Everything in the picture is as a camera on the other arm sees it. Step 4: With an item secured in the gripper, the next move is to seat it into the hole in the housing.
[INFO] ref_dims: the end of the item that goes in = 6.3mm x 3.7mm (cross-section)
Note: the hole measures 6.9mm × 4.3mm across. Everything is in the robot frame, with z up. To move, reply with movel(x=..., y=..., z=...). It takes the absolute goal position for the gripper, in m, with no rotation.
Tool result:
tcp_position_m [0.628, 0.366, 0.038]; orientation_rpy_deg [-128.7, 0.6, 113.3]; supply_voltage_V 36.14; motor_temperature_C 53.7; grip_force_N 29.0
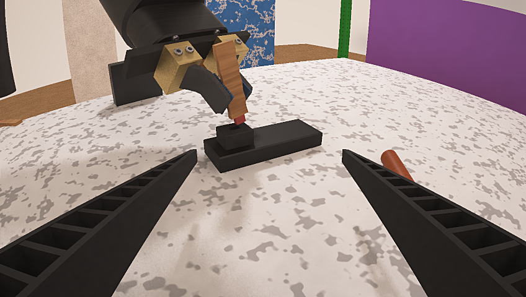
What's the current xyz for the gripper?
[0.628, 0.366, 0.038]
